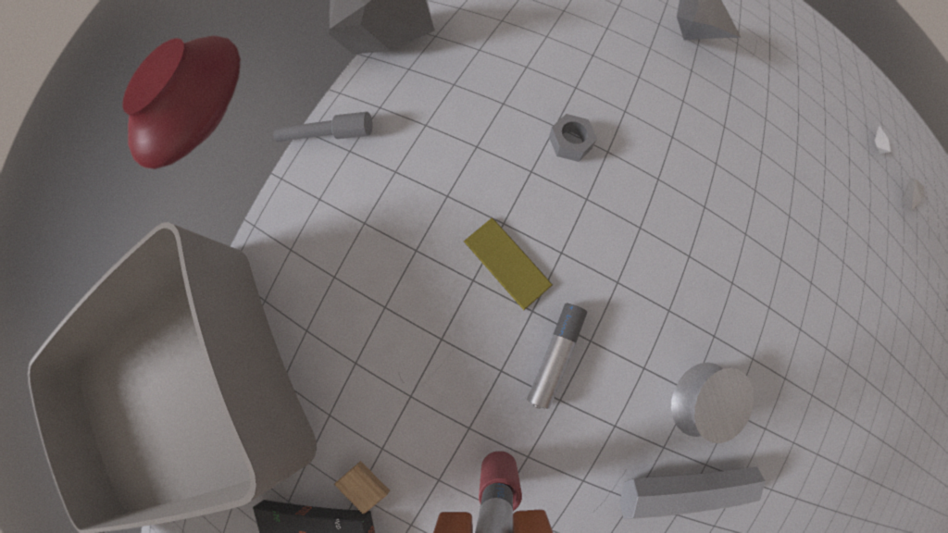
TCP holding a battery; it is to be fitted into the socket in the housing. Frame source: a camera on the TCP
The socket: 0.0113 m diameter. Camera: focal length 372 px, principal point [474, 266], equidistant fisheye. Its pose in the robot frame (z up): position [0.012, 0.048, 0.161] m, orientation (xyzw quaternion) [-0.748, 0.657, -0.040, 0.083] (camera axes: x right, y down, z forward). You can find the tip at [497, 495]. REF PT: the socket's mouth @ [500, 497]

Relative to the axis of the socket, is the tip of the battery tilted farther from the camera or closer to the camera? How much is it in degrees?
2° farther

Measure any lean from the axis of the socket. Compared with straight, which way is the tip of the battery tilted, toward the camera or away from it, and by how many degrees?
Away from the camera, 2°

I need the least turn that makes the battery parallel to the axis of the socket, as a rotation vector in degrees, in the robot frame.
[3, -2, 0]

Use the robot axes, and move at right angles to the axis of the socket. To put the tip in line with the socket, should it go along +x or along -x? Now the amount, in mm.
2.0 mm -x

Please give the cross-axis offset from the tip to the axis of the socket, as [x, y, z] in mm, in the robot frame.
[-2.0, -1.3, 0.0]

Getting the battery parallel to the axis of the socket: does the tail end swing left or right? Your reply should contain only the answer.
right

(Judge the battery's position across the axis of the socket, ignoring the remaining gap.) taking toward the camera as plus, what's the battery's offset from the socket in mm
+2.2 mm

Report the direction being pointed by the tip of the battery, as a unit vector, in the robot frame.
[-0.03, -0.05, -1.00]
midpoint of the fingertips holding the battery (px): [492, 529]
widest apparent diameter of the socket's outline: 32 px
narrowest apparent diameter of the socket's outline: 27 px
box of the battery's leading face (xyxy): [483, 483, 512, 508]
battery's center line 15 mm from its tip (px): [496, 513]
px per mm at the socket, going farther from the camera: 2.4
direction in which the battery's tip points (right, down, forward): [0.09, 0.21, 0.97]
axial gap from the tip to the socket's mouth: 2.9 mm
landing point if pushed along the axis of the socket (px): [497, 492]
